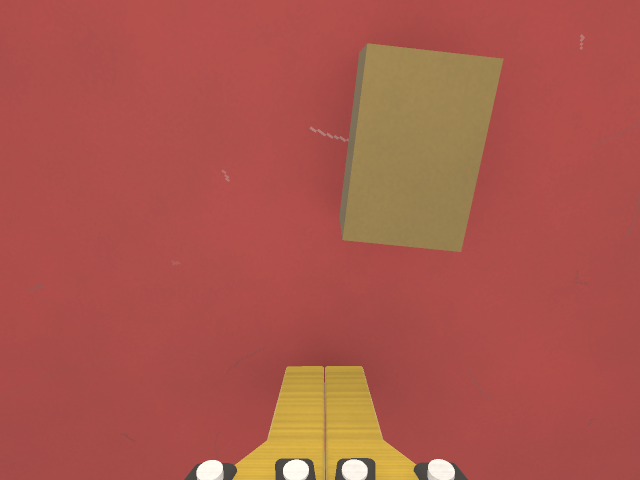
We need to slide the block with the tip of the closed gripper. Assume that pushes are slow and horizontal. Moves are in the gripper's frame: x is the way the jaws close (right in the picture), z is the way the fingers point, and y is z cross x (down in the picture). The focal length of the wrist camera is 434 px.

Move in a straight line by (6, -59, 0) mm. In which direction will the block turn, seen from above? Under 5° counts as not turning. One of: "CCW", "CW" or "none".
CW
